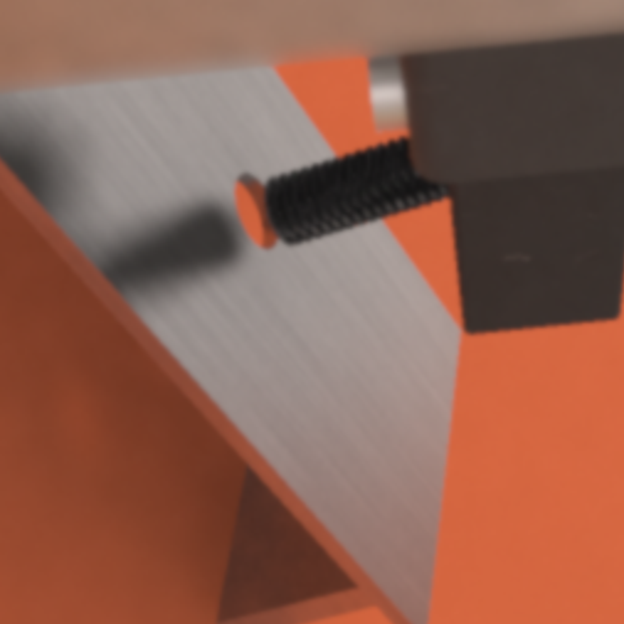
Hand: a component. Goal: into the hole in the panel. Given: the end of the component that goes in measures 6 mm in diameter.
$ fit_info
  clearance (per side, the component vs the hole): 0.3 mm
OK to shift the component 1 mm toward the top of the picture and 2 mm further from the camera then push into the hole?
No. Tilt the component's tail end 2.6 degrees nearer to the camera, pivoting on its leading end. Then make that move, and slide it straight in.
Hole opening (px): (257, 211)
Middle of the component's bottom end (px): (280, 212)
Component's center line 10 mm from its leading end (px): (390, 178)
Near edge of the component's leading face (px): (266, 217)
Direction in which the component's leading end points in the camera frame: [-0.92, 0.21, 0.34]
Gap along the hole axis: 3 mm
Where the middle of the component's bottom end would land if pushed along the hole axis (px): (251, 222)
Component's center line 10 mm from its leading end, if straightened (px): (387, 175)
